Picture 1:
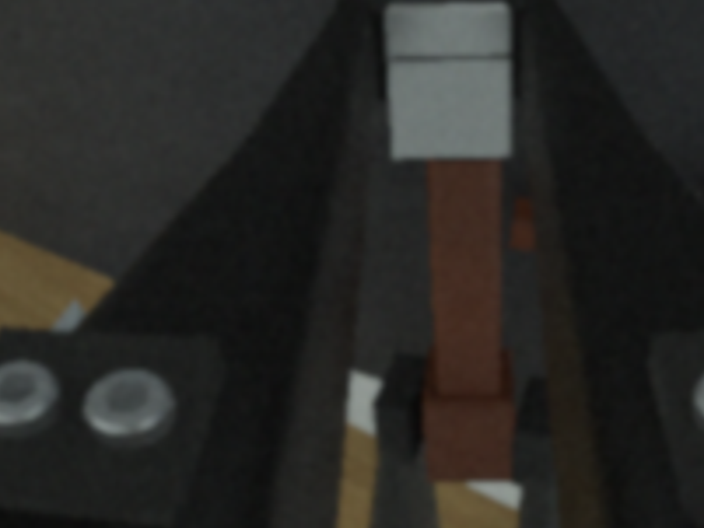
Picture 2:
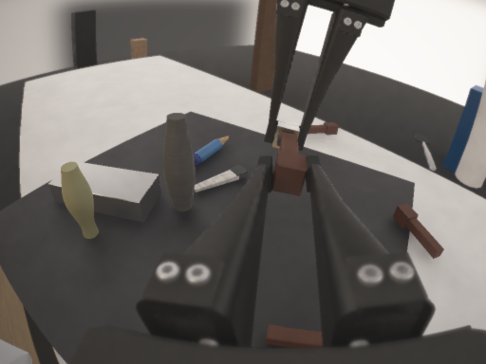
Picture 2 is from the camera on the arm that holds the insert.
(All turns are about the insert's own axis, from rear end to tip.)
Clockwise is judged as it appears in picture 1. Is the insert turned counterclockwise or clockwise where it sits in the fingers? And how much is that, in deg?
14 degrees counterclockwise
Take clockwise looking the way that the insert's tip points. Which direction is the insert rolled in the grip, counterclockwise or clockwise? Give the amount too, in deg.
14 degrees clockwise
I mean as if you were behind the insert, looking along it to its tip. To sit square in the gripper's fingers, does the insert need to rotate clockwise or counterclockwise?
Counterclockwise
